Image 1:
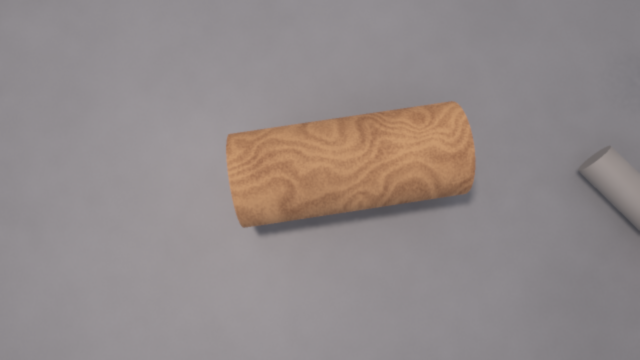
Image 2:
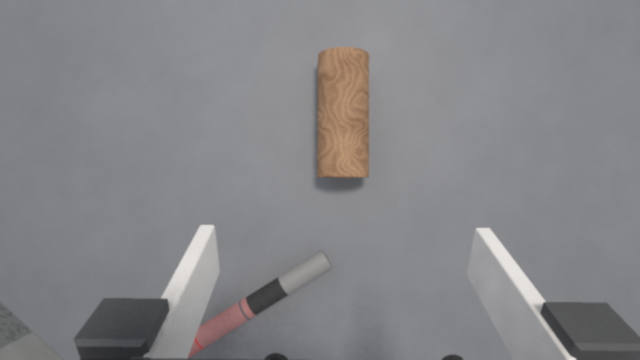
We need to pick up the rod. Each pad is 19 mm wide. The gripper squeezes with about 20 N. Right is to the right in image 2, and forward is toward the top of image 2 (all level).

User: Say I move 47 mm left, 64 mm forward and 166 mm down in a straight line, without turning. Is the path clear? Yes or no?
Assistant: No
